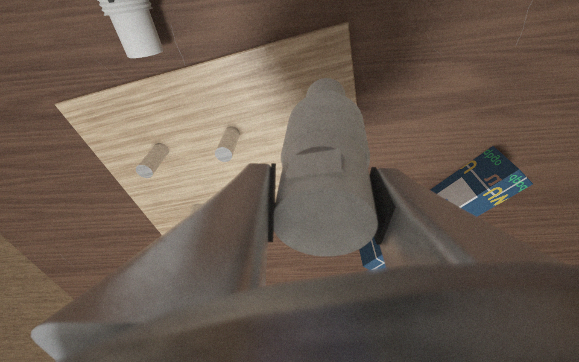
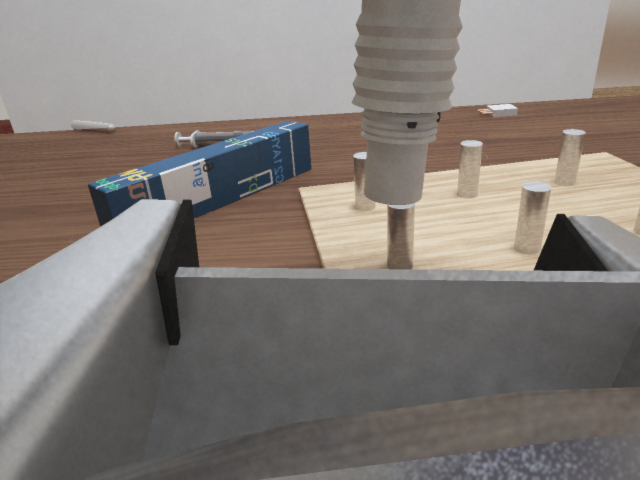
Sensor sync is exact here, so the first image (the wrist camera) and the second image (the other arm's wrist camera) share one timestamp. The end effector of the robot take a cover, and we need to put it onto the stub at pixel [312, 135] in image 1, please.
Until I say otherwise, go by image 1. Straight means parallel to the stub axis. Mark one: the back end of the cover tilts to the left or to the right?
left
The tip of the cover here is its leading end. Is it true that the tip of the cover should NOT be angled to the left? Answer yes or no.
no
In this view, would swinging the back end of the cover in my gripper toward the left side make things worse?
Yes
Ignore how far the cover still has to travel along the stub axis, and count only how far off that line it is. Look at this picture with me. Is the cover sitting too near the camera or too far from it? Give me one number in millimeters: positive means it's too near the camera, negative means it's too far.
+28 mm
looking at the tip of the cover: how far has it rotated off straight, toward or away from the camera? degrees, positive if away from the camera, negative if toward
-2°
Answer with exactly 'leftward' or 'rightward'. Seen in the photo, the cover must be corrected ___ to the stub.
leftward
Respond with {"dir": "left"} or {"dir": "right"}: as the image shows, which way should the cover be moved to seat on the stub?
{"dir": "left"}
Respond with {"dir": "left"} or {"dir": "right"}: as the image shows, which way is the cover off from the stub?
{"dir": "right"}
